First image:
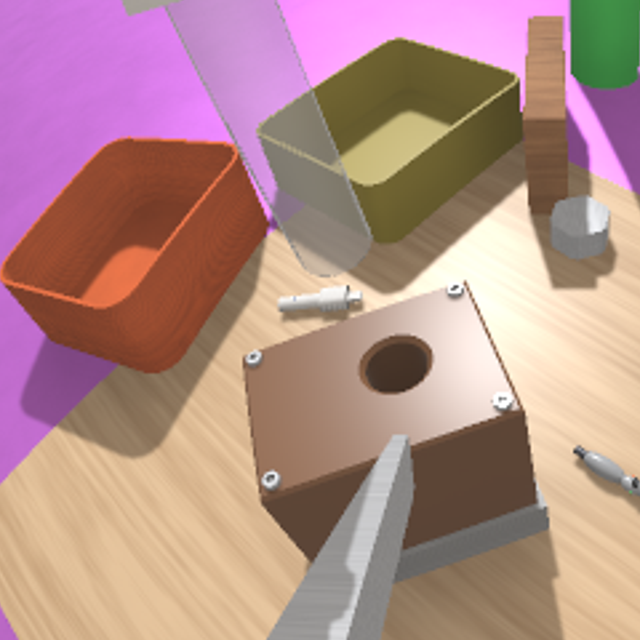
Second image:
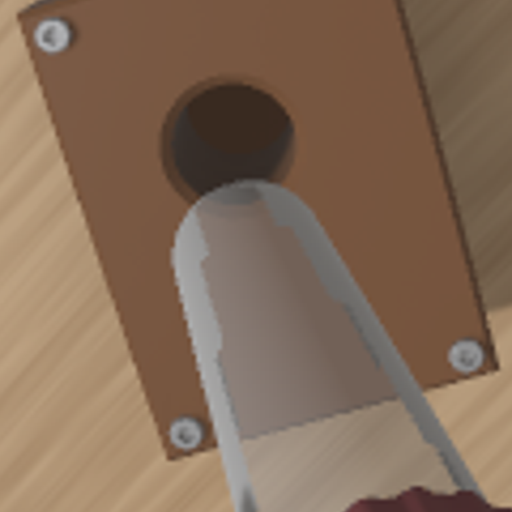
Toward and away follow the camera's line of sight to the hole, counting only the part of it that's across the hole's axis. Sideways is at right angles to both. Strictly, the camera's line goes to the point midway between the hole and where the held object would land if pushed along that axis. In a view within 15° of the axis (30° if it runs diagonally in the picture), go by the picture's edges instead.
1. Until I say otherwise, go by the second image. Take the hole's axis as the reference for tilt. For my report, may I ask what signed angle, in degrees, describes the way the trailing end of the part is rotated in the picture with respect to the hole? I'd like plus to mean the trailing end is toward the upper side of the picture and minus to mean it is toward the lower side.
-2°
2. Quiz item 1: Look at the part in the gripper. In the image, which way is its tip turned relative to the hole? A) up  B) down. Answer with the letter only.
A
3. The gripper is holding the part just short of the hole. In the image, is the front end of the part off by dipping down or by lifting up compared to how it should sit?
up
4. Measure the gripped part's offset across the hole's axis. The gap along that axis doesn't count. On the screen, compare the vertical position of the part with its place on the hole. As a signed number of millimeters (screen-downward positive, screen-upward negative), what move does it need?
-4.3 mm
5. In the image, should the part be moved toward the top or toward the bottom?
Top
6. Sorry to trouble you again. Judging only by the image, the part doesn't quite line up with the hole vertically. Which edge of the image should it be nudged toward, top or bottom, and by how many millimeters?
Top, 4.3 mm
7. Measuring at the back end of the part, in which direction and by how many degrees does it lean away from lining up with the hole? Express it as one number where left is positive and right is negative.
-8°
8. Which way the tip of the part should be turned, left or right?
It should be turned to the right.
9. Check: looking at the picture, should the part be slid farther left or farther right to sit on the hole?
Farther left
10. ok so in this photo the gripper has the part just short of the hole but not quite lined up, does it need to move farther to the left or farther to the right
farther to the left
